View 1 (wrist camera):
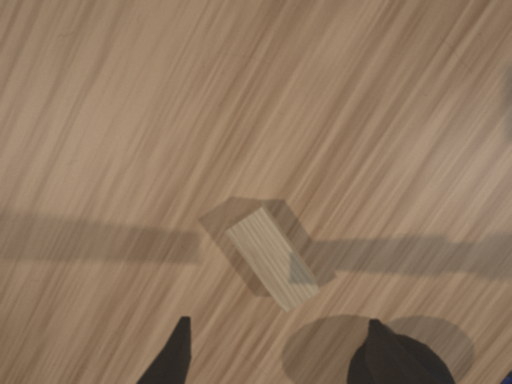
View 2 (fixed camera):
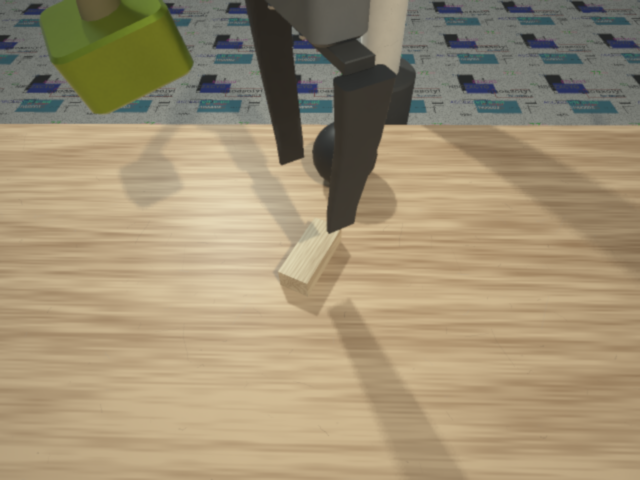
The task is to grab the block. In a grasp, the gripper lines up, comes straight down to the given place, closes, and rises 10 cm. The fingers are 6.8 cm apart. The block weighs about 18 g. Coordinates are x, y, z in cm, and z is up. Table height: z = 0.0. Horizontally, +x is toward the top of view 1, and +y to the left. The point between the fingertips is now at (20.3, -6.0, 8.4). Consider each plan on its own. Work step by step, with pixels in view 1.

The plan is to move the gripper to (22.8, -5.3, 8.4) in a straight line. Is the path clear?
Path of the gripper's tip: (279, 339) to (261, 279)
Height above the table: 8.4 cm to 8.4 cm
Nothing is in the way.
Answer: Yes.

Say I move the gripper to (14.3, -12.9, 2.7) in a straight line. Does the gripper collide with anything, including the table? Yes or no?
Path of the gripper's tip: (279, 339) to (386, 368)
Height above the table: 8.4 cm to 2.7 cm
After 6.7 cm, a finger hits the ball at (421, 377).
Answer: Yes

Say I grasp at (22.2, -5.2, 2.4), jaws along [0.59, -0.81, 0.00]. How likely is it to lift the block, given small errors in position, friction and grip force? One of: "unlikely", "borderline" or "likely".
Open fingertips: (208, 273) and (307, 204)
Their height above the table: 2.4 cm
Way in: clear.
Between the pads: nothing. They close 0.5 cm short of it.
Answer: unlikely
